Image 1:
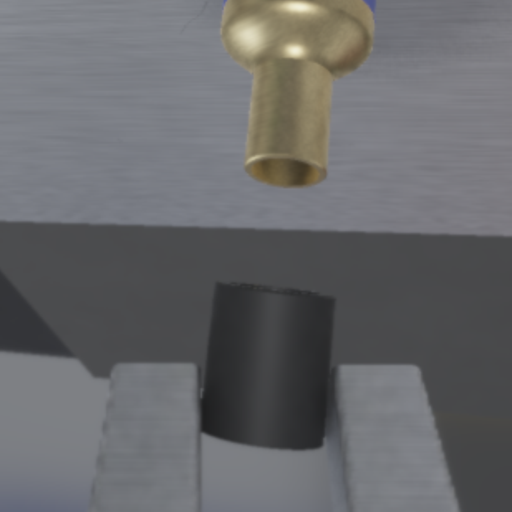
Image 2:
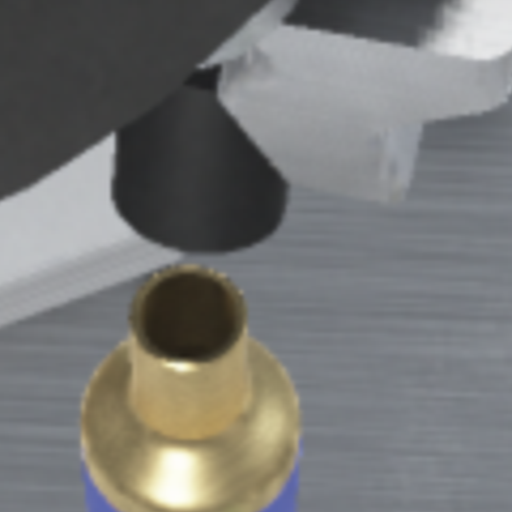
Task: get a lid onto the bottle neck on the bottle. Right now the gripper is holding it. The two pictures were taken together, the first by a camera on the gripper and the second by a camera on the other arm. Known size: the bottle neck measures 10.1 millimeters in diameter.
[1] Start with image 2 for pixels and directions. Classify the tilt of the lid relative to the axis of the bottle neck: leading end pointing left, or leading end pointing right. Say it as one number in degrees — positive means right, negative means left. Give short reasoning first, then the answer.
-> Leading end at (198, 199)
10 mm back along its center line: (210, 101)
If it were straight, that would be at (197, 131)
The difference has a component of 13.0 px right
At about 12.74 px/mm, that's 13.0 / 12.74 = 1.0 mm
Its rear end leans asin(1.0 / 10) = 6° that way, so its leading end points left
Answer: -6
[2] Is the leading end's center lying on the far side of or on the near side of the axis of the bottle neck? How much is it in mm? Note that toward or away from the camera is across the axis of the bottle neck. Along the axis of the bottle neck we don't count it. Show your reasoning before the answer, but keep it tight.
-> Image 2: leading end at (198, 199), bottle neck at (188, 315)
Image 1: leading end at (275, 288), bottle neck at (285, 172)
Let g be the gap along the axis, d the offset away from image 2's camera, and s the offset to the right in image 2
s ≈ 1.0 mm
In image 2 it looks 9.4 mm out along the axis: 0.49 g + 0.87 d = 9.4
In image 1 it looks 13.6 mm out along the axis: 0.92 g + 0.38 d + 0.11 s = 13.6
Solving: g = 13.3 mm, d = 3.3 mm
Answer: far side, 3.3 mm
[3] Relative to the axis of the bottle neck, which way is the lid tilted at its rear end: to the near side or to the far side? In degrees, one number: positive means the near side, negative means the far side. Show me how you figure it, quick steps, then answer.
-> Leading end at (198, 199)
10 mm back along its center line: (210, 101)
If it were straight, that would be at (197, 131)
The difference has a component of 33.2 px to the far side
At about 10.6 px/mm, that's 33.2 / 10.6 = 3.1 mm
Its rear end leans asin(3.1 / 10) = 18° that way, so its leading end points to the near side
Answer: -18
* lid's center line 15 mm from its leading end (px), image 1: (262, 422)
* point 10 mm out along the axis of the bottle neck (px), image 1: (278, 251)
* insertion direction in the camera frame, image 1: [0.12, -0.85, 0.52]
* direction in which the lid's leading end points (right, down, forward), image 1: [0.12, -0.97, 0.21]
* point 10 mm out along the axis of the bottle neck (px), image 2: (187, 254)
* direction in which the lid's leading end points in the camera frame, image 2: [-0.10, 0.77, 0.63]
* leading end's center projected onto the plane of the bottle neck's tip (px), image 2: (199, 282)
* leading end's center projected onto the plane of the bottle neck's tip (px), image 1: (283, 183)
